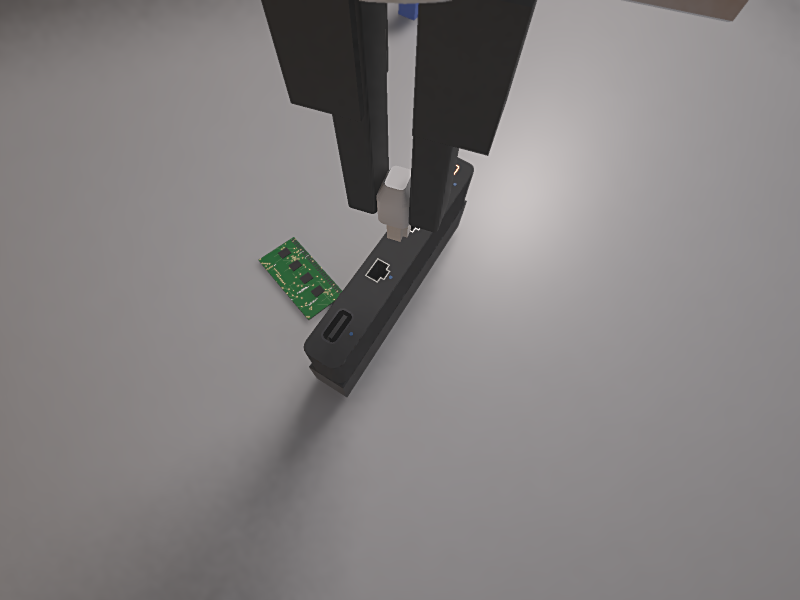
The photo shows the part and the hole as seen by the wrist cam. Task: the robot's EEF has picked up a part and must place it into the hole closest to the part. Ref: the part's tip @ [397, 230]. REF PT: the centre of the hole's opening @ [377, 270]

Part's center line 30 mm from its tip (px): [398, 187]
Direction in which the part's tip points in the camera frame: [-0.01, 0.40, 0.92]
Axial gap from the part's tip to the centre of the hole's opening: 39.5 mm
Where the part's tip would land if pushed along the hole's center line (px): [394, 270]
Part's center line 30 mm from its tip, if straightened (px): [401, 187]

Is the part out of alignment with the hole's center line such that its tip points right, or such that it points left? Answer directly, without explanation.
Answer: Right

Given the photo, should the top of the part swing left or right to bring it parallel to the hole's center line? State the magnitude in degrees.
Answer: Right, 2°

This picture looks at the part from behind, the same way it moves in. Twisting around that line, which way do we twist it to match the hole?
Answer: Clockwise.

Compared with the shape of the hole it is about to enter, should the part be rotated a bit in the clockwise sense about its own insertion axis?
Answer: Yes

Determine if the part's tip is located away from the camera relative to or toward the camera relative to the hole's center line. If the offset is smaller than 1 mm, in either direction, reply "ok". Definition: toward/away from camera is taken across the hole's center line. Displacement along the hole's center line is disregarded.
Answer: ok

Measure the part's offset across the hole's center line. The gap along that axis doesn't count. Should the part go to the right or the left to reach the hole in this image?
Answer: The left

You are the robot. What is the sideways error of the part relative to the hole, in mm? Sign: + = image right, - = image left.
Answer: +9.6 mm
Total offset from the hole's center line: 9.6 mm
